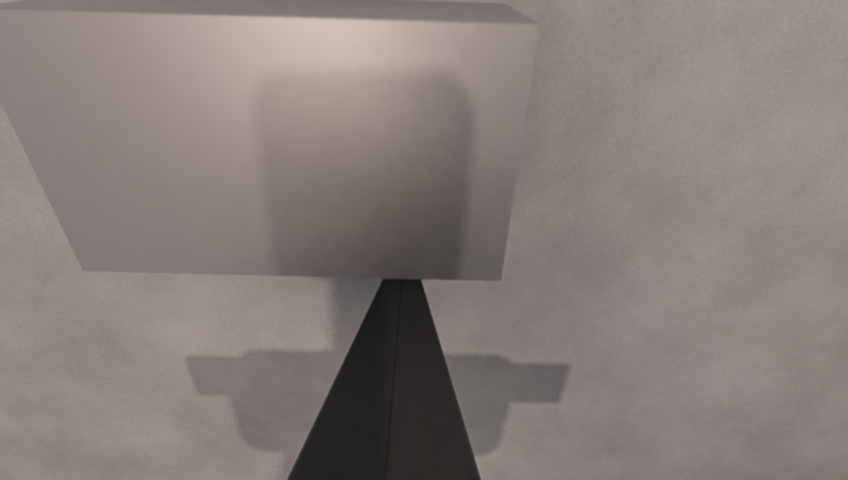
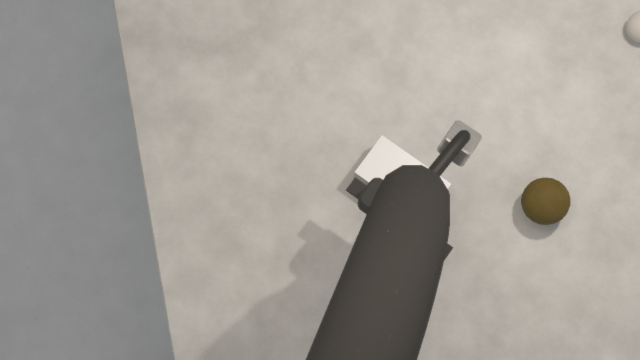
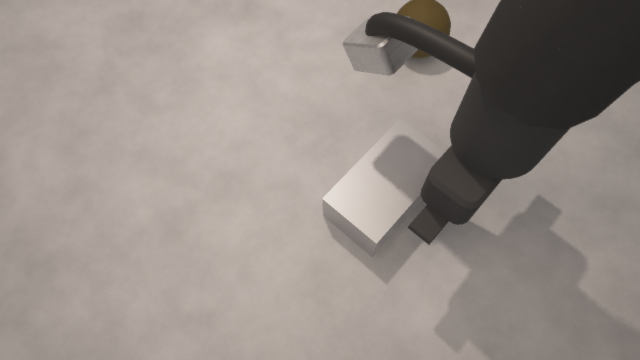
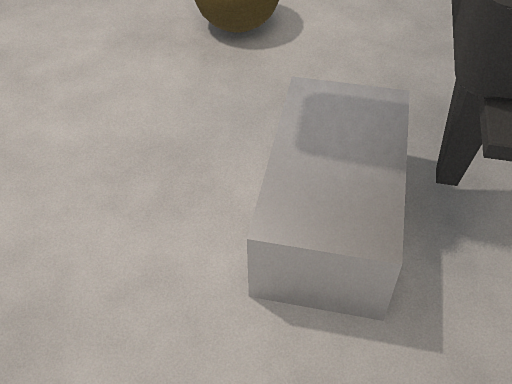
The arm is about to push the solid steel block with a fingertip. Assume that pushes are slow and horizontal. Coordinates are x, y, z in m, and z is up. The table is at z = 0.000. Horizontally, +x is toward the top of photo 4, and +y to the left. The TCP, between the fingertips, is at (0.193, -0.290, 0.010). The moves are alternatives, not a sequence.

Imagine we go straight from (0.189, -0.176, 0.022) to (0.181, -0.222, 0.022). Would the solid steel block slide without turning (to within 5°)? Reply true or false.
true

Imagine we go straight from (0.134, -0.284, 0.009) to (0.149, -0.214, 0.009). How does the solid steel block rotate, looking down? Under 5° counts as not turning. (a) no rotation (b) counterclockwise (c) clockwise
c

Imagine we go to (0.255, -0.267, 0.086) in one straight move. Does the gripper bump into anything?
No.

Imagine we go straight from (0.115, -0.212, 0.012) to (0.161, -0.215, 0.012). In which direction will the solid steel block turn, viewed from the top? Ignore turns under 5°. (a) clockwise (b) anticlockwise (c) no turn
a

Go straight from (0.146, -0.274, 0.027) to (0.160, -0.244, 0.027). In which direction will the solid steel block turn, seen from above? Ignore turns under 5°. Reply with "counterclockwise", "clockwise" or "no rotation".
clockwise

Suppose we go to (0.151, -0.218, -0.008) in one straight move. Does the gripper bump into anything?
Yes.

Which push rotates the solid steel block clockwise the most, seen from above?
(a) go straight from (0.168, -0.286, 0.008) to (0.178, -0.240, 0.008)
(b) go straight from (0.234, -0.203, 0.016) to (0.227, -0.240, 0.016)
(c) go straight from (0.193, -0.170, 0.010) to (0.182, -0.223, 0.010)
(b)

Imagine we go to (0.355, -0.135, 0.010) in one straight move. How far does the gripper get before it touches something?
About 0.021 m

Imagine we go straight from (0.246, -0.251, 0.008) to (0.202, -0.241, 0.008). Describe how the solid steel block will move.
It slides along with almost no turn.

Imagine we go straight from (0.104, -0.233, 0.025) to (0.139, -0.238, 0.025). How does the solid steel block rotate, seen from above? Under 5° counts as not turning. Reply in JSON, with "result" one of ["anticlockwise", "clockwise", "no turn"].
{"result": "no turn"}

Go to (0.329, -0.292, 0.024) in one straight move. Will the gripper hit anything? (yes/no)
no

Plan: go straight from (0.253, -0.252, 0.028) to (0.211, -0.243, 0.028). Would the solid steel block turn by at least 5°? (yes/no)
no

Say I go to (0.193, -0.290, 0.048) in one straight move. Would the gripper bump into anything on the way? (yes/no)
no
